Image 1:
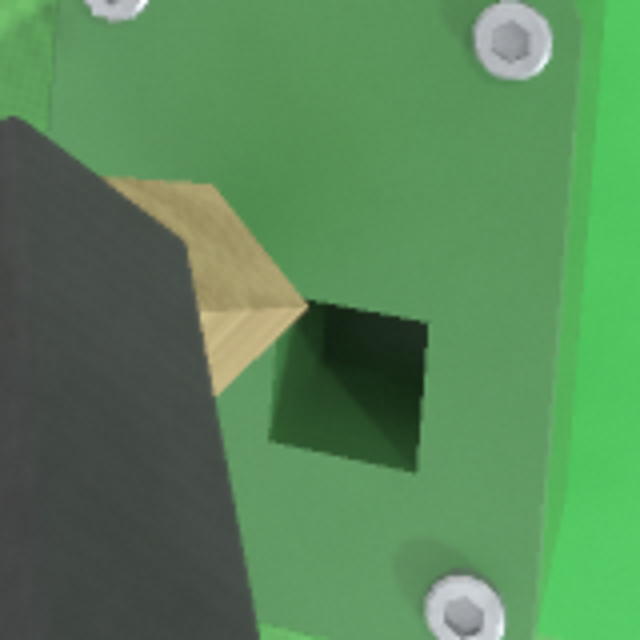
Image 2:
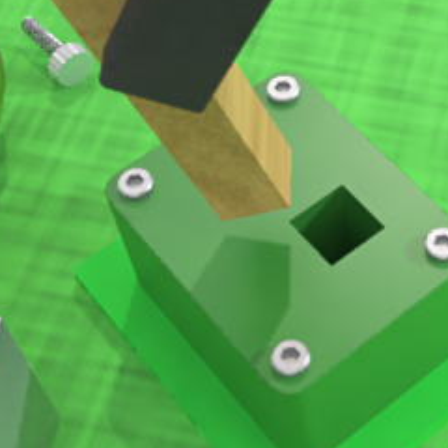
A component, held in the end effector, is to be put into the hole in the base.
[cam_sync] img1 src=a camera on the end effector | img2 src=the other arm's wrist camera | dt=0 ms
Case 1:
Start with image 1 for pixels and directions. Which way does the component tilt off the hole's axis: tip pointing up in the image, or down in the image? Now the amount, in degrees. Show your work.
Tip at (211, 295)
10 mm back along its center line: (156, 297)
If it were straight, that would be at (179, 329)
The difference has a component of 28.2 px up in the image
At about 13.52 px/mm, that's 28.2 / 13.52 = 2.1 mm
Its rear end leans asin(2.1 / 10) = 12° that way, so its tip points down in the image
Answer: down, 12°
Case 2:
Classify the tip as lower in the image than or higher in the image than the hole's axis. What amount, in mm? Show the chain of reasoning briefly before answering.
Tip at (211, 295), hole at (347, 382)
Gap along the axis ≈ 11.4 mm
Pushed straight in, it lands at (243, 260)
Its miss has a component of 111.3 px up in the image
Scale that way ≈ 12.12 px/mm
Offset = 111.3 / 12.12 = 9.2 mm
Answer: higher, 9.2 mm
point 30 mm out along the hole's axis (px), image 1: (270, 511)
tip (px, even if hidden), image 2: (258, 187)
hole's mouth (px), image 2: (337, 224)
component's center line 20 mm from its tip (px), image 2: (209, 117)
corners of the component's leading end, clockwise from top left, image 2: (231, 168), (289, 156), (287, 207), (228, 219)
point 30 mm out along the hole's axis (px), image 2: (326, 121)
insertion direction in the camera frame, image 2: [-0.01, 0.58, 0.81]
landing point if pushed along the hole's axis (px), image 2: (266, 224)
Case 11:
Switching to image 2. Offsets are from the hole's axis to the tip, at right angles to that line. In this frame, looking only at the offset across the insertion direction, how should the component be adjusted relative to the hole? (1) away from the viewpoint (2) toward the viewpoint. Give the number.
2
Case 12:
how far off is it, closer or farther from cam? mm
farther, 2.4 mm
